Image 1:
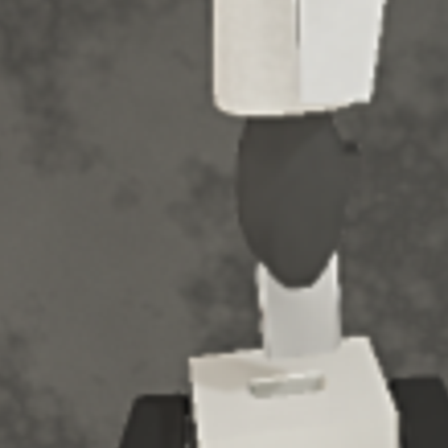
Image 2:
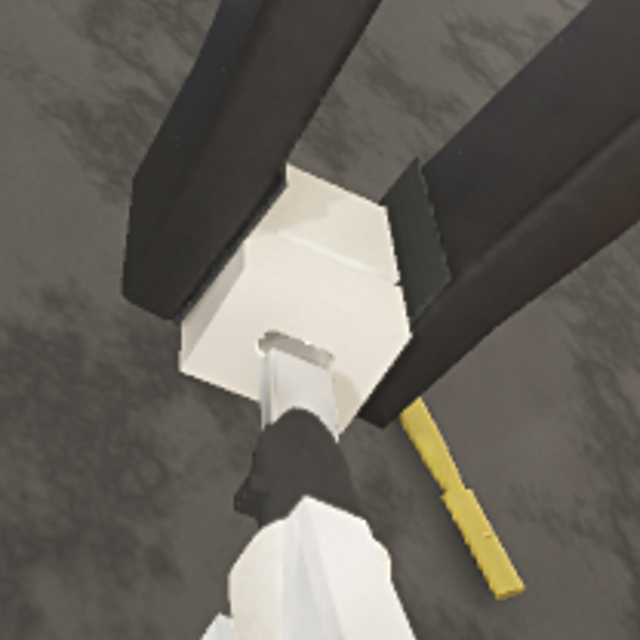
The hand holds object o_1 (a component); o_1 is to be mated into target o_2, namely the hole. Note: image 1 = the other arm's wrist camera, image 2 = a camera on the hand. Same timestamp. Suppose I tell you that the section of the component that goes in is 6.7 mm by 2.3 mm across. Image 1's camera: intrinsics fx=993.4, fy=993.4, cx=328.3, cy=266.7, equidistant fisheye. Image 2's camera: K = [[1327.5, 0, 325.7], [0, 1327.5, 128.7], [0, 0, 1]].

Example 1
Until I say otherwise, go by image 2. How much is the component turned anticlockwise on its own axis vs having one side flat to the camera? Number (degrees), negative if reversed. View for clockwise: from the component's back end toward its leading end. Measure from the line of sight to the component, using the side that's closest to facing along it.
-32

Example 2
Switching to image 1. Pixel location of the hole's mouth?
[288, 385]

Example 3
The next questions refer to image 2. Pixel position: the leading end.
[296, 368]

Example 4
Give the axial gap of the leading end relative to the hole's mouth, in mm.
5.1 mm

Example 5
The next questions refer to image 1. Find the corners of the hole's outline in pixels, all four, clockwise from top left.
[248, 381], [323, 372], [328, 388], [251, 398]

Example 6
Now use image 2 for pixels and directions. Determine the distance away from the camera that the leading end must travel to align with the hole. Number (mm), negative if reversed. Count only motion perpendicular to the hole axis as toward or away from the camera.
2.3

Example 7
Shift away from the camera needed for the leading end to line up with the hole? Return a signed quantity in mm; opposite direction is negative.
2.3

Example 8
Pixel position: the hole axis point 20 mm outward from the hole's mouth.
[306, 509]

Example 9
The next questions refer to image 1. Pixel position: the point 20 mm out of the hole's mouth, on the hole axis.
[274, 187]

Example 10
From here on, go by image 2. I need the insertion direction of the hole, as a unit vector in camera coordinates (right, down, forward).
[-0.07, -0.48, 0.87]

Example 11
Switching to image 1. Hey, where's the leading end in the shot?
[301, 349]

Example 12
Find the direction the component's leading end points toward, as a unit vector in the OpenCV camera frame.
[0.04, 0.88, 0.47]

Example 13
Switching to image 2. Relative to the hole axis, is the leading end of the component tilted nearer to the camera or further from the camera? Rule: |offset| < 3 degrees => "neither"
neither

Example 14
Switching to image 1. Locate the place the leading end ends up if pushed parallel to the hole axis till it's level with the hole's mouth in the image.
[304, 395]

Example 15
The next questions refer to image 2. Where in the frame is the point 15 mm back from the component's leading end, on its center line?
[304, 489]

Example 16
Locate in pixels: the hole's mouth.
[295, 353]

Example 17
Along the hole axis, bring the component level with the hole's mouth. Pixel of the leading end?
[293, 334]

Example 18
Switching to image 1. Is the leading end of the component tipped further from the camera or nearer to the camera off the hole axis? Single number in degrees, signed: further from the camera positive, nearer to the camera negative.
-1
